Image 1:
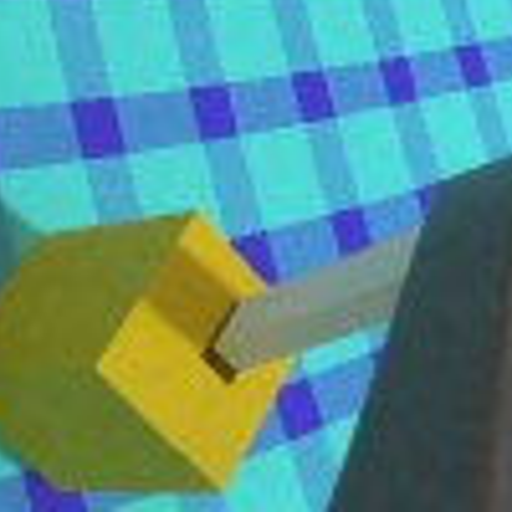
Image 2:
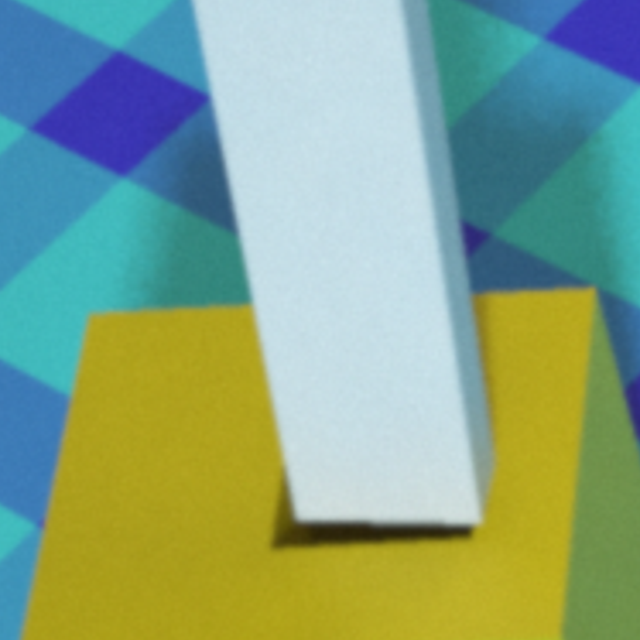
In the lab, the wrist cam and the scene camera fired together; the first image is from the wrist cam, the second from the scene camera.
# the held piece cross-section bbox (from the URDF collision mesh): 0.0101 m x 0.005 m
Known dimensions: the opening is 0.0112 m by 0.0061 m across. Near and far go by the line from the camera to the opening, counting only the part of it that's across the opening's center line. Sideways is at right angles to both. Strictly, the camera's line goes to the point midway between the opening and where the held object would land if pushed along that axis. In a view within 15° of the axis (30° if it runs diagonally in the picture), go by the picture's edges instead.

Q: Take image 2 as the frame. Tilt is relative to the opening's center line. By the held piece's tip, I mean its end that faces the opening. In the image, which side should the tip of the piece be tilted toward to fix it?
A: Right
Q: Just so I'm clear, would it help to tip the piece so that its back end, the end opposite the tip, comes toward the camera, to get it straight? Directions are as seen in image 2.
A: Yes
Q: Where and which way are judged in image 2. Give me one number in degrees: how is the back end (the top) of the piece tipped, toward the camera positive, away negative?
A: -7°
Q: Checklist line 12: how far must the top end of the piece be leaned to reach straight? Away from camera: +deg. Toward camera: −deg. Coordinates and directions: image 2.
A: -7°
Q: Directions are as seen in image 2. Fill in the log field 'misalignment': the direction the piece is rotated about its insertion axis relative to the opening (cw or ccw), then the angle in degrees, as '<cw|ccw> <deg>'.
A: cw 2
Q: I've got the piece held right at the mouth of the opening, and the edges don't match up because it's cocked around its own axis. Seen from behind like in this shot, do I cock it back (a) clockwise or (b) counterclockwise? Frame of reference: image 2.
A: b
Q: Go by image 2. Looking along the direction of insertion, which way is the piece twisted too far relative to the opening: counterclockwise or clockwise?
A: clockwise
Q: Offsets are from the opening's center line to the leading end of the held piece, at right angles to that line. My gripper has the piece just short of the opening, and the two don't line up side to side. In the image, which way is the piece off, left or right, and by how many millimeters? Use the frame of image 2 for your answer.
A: Right, 1 mm
